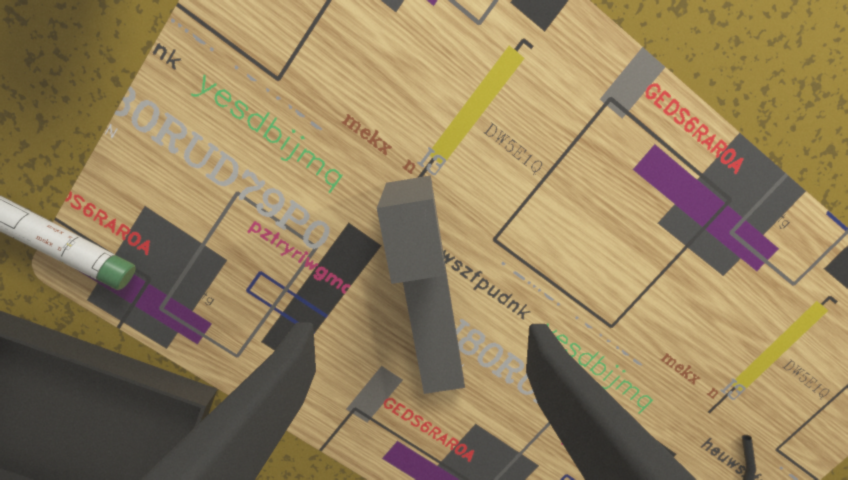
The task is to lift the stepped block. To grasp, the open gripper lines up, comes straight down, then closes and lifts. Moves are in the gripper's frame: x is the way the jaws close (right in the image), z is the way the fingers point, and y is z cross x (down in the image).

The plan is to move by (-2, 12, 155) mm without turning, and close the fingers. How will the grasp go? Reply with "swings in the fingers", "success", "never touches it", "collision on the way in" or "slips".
success

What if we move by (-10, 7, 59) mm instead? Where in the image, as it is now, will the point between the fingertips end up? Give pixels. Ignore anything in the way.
(397, 295)

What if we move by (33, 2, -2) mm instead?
(529, 359)

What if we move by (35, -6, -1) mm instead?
(536, 334)

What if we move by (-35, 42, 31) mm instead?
(329, 408)

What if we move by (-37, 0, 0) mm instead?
(299, 348)

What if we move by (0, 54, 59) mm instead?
(420, 393)

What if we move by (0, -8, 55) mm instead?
(421, 264)

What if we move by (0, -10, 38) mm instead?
(421, 276)
